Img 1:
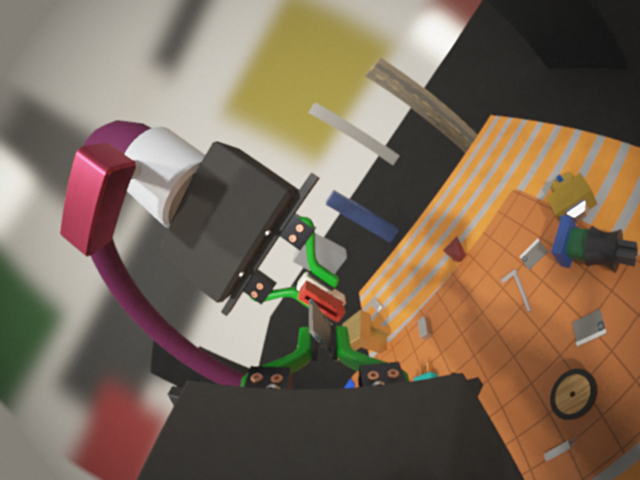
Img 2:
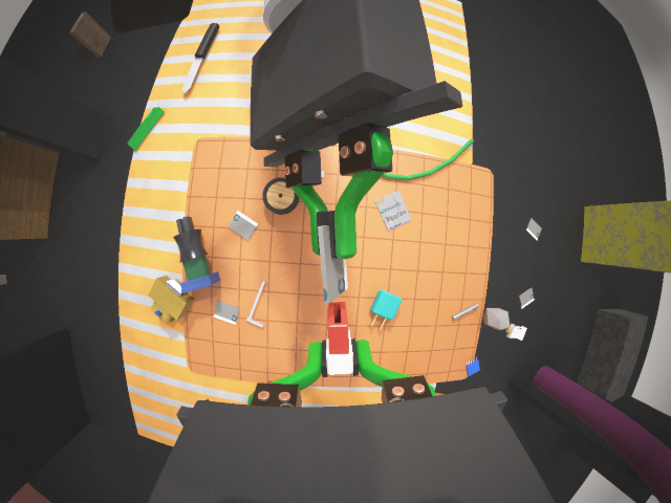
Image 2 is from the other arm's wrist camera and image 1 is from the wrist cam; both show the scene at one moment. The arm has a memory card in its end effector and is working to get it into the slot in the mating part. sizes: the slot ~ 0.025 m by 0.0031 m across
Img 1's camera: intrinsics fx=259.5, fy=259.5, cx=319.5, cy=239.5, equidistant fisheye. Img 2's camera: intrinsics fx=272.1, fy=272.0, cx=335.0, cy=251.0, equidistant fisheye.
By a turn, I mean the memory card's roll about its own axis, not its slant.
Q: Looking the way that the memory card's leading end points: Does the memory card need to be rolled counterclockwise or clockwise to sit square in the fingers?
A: clockwise
